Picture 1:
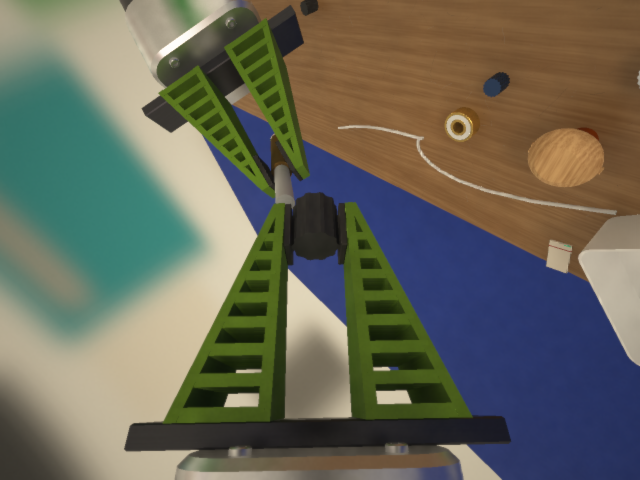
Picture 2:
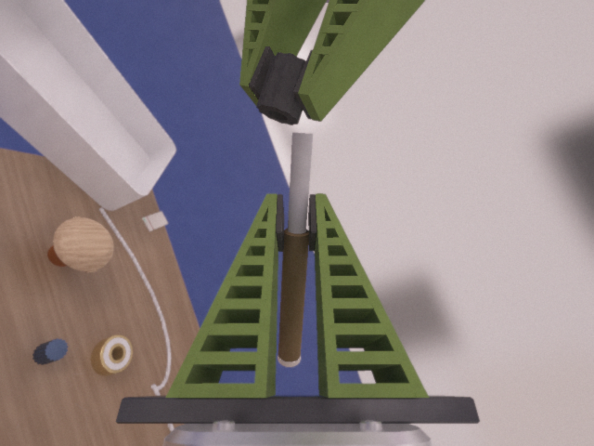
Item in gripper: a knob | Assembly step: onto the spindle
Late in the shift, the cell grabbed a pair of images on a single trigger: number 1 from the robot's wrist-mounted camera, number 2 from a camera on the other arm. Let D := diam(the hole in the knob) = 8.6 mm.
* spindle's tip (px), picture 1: (285,203)
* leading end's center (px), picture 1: (314,207)
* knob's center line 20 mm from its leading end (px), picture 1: (315,246)
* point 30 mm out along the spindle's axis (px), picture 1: (289,239)
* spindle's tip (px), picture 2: (302,132)
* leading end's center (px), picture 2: (277,115)
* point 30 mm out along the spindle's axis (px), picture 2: (307,45)
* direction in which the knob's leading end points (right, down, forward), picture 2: [-0.32, 0.95, 0.05]
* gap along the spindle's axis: 6.1 mm
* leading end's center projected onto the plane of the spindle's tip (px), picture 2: (277,131)
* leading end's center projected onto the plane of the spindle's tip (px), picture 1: (313,201)

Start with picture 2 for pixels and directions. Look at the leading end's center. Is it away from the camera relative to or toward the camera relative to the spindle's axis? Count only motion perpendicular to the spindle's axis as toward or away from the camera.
away

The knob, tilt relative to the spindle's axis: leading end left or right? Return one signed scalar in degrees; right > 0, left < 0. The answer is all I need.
-16

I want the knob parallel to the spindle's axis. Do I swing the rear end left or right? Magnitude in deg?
left, 16°

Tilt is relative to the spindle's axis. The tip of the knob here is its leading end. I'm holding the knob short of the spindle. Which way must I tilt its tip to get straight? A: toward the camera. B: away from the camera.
B
